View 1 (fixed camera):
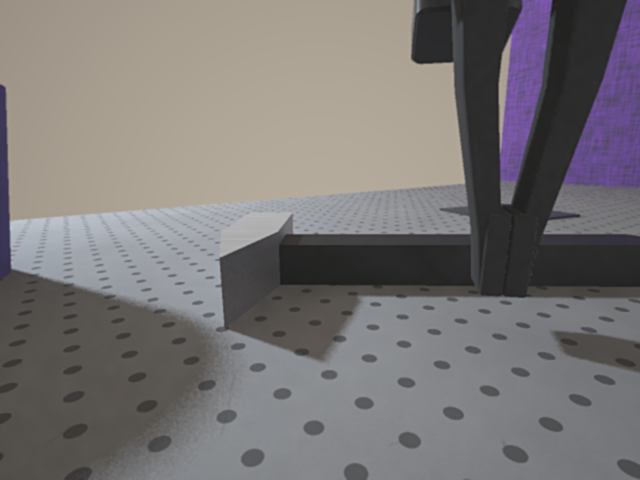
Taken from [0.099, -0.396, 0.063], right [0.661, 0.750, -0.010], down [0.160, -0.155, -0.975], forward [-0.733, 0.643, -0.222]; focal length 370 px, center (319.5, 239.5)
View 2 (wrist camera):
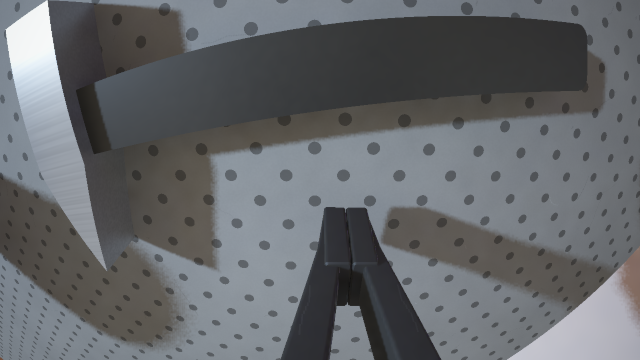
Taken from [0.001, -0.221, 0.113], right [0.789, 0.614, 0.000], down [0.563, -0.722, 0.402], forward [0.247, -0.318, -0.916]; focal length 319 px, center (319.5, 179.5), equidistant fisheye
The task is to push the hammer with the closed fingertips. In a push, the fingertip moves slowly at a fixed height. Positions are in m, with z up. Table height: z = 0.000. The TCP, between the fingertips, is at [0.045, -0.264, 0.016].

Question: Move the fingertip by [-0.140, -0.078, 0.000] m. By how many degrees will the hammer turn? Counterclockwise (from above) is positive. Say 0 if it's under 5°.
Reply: -60

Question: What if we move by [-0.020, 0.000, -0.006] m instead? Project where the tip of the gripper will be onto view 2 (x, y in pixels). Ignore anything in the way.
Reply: [300, 190]

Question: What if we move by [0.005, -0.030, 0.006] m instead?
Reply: [304, 293]
